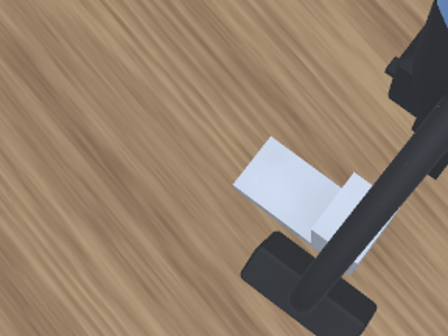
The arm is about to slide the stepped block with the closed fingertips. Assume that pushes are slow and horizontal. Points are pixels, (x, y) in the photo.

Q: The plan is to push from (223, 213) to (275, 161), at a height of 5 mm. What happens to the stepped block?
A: It slides, and turns clockwise by about 35° (seen from above).
